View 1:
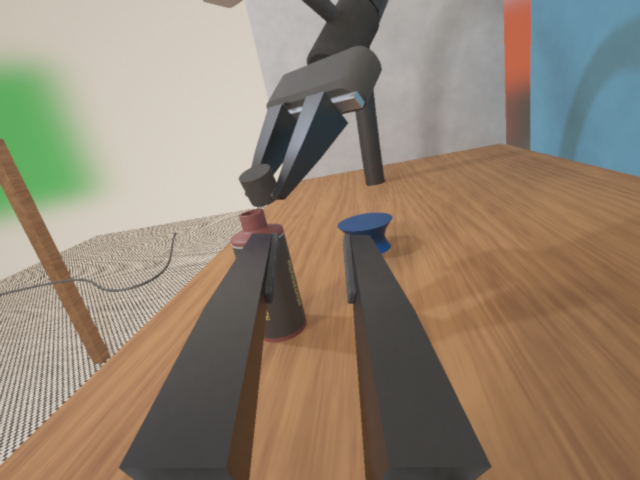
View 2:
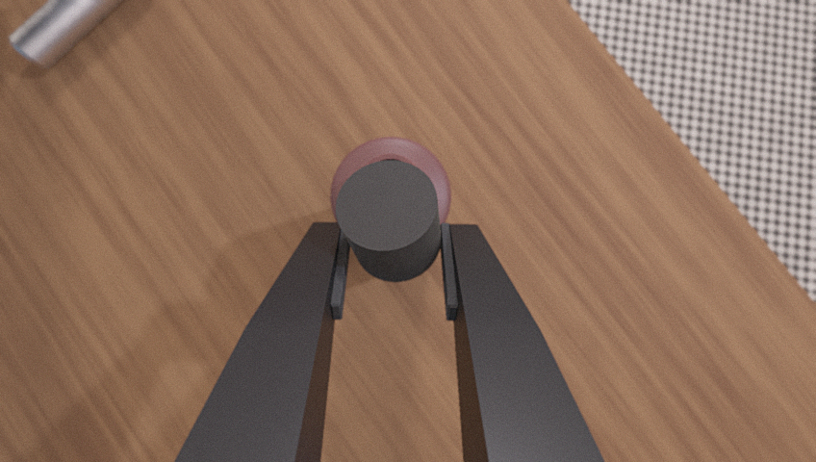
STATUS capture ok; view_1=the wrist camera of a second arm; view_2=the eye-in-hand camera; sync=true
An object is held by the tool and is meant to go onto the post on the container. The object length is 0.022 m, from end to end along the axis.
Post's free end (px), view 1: (250, 212)
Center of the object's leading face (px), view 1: (266, 197)
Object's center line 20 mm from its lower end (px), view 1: (255, 175)
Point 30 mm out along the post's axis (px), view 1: (239, 172)
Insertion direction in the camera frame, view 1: [0.20, 0.92, 0.33]
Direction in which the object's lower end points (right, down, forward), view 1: [0.30, 0.75, 0.59]
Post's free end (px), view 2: (390, 183)
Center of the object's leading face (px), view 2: (397, 241)
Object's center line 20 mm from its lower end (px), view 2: (387, 207)
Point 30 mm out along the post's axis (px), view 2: (389, 153)
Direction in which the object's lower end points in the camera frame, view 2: [0.10, 0.43, 0.90]
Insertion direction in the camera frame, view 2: [-0.03, 0.13, 0.99]
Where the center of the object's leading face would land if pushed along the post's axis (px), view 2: (397, 243)
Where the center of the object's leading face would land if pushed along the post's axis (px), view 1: (268, 204)
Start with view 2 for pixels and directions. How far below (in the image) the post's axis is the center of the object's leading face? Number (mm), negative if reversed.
17.9
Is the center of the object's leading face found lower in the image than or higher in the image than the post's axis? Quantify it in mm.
Lower, 17.9 mm
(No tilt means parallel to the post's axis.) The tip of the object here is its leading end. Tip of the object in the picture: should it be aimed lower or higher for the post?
higher
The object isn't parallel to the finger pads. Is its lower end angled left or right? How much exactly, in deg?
Right, 7.5°
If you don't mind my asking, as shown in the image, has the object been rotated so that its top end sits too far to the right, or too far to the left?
Its top end sits 7.3° too far to the left.
